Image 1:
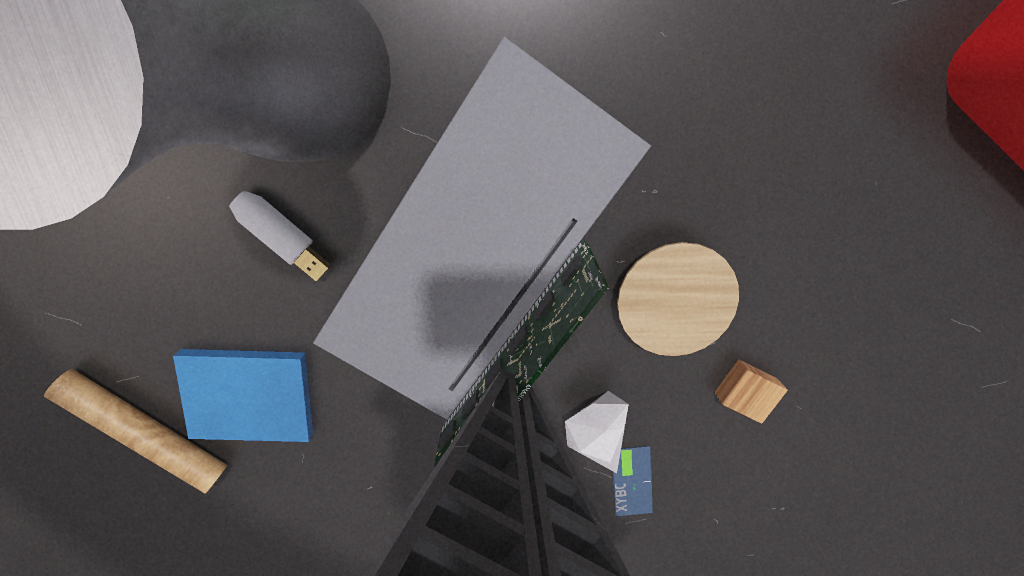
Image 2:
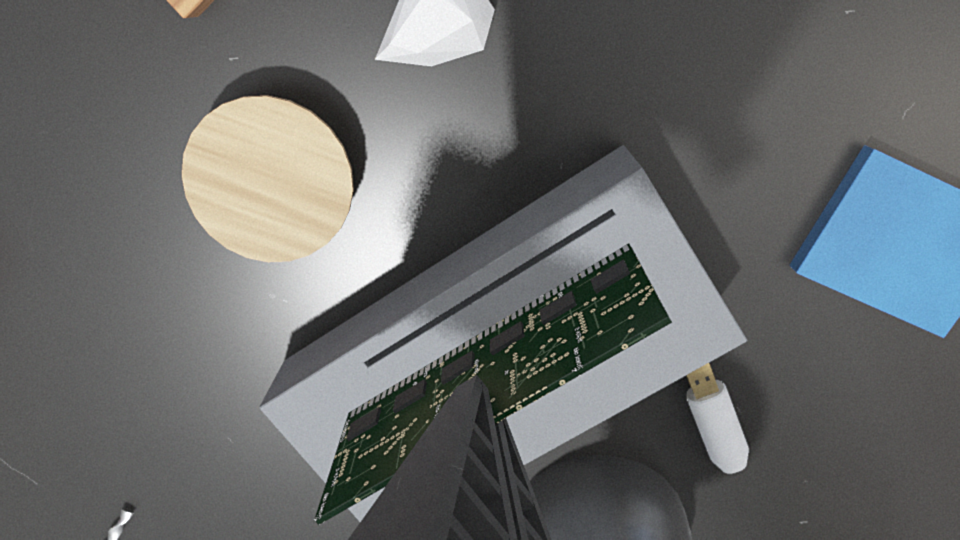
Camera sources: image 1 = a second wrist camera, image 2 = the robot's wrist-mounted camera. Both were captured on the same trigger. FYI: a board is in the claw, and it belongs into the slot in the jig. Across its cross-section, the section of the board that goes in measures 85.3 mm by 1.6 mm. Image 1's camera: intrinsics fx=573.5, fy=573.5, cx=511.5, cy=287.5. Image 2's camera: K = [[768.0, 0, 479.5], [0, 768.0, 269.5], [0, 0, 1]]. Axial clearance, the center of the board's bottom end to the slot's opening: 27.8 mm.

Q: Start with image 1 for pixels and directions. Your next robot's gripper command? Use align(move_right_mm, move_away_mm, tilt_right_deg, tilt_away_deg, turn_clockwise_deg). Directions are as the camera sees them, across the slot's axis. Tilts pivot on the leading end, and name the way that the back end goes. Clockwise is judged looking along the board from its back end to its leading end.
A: align(-0.1, 0.1, 0, 0, 0)
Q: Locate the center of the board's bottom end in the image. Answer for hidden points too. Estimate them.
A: [509, 340]
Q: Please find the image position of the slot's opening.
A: [509, 309]
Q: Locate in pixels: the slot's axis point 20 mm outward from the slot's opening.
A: [509, 331]
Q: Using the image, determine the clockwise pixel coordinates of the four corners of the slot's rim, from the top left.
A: [570, 221], [575, 224], [454, 388], [450, 386]
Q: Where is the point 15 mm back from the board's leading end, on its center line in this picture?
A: [510, 360]
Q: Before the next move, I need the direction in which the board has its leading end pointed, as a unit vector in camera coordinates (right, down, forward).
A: [-0.01, -0.34, 0.94]
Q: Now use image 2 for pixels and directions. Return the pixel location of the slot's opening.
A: [484, 291]
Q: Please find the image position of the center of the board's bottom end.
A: [484, 333]
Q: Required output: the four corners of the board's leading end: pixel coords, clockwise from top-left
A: [354, 408], [621, 246], [625, 252], [358, 412]
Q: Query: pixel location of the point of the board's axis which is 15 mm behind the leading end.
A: [483, 361]
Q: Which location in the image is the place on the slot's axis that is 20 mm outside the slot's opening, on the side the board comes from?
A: [484, 320]
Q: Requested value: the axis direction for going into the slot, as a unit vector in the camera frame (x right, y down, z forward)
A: [0.01, -0.35, 0.94]
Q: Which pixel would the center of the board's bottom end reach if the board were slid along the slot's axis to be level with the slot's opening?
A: [484, 291]
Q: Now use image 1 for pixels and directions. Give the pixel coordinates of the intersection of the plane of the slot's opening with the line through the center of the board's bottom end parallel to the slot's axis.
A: [509, 309]
